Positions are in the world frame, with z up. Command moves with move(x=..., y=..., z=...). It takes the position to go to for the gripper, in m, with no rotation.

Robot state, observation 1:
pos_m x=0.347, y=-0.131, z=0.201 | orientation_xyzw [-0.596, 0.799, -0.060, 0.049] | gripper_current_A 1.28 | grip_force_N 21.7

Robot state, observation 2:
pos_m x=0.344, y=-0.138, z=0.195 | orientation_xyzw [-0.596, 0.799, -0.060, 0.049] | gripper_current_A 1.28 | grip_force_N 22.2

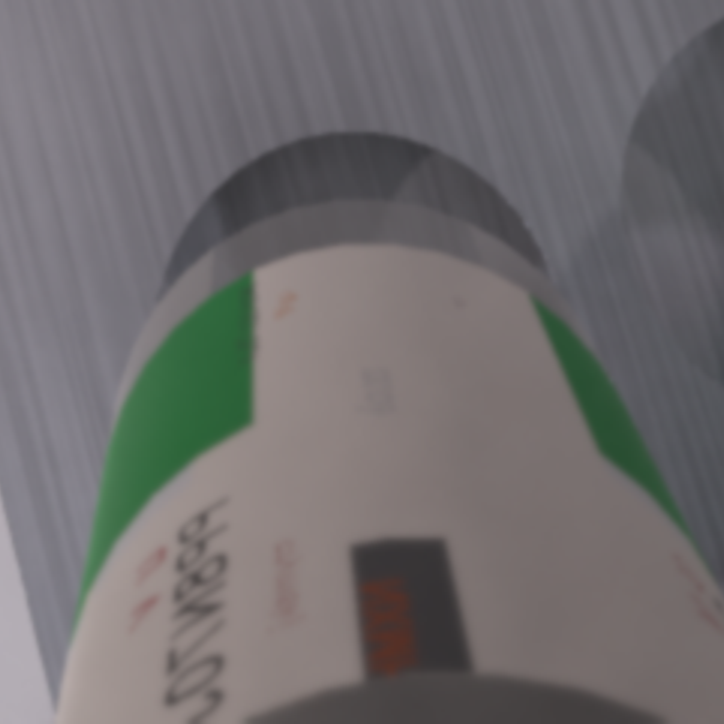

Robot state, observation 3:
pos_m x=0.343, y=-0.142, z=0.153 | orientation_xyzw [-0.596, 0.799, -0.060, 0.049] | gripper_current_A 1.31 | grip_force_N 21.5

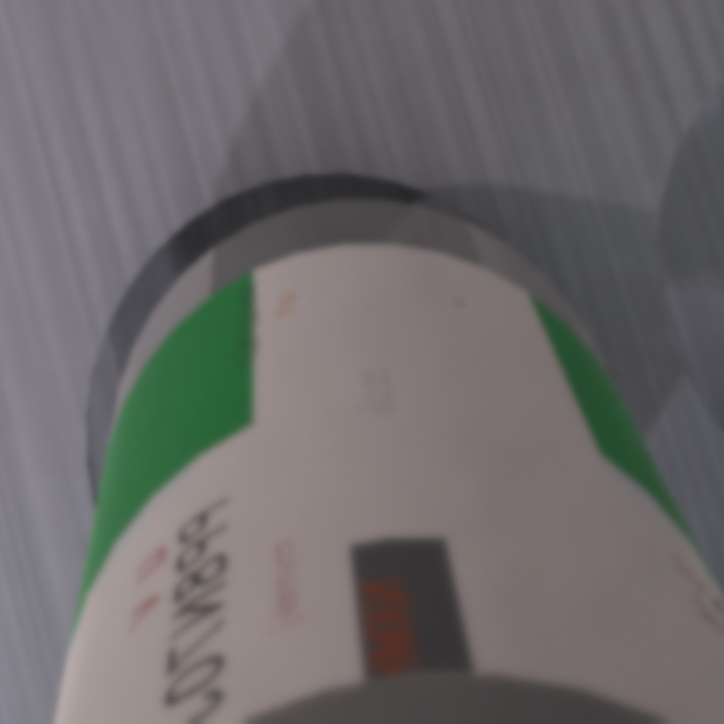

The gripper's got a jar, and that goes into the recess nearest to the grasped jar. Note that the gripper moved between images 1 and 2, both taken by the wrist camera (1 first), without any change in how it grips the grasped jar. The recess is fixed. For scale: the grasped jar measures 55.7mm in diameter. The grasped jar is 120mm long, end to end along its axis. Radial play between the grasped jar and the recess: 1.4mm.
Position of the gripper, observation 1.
x=0.347, y=-0.131, z=0.201
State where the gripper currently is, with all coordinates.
x=0.343, y=-0.142, z=0.153
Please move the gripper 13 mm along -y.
move(x=0.343, y=-0.155, z=0.153)
